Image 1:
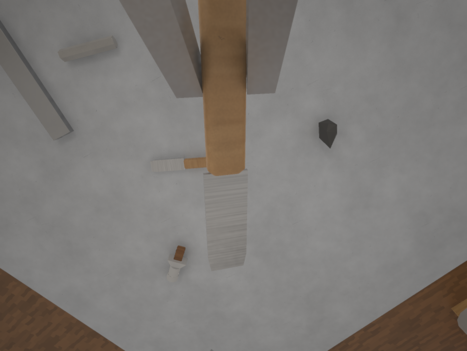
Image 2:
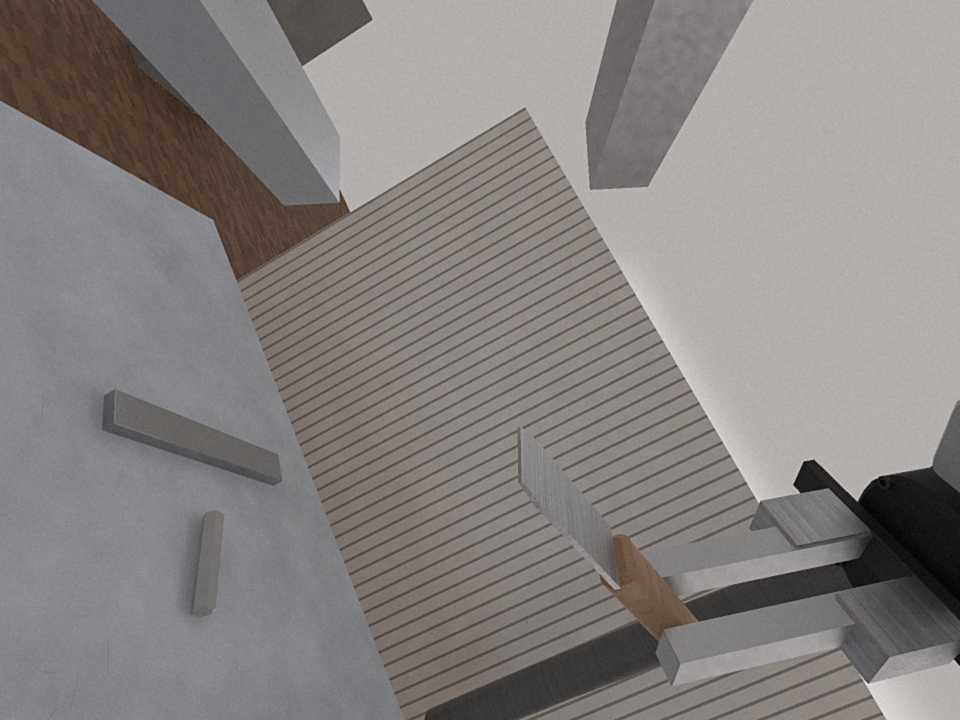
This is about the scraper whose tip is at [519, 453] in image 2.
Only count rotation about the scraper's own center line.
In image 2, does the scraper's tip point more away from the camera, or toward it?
Toward

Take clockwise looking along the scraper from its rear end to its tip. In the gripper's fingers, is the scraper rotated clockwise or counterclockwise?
Counterclockwise

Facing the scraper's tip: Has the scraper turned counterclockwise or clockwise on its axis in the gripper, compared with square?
Clockwise

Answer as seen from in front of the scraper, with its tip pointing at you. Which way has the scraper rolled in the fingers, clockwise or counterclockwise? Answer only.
Clockwise

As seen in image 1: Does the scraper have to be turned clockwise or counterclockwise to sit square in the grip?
Clockwise
